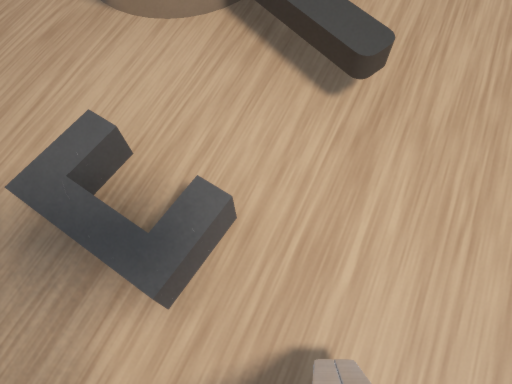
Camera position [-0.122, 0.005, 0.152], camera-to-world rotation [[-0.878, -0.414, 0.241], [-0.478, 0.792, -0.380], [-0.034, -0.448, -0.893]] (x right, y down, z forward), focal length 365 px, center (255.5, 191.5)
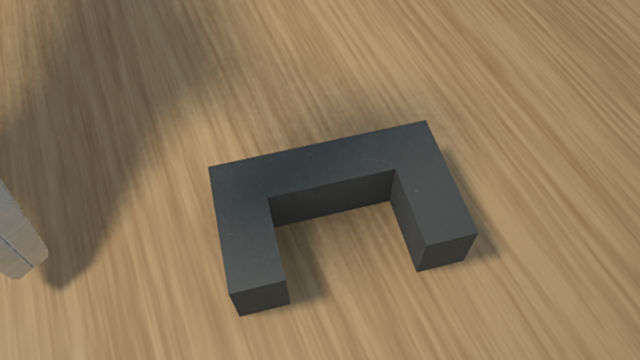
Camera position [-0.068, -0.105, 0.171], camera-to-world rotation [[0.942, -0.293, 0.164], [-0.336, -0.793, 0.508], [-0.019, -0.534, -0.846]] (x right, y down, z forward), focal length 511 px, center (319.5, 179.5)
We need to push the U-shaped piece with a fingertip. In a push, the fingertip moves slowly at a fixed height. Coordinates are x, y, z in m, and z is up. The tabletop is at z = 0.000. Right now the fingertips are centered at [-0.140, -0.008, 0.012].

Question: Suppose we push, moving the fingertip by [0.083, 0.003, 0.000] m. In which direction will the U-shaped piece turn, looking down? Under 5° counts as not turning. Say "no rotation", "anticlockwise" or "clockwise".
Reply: clockwise
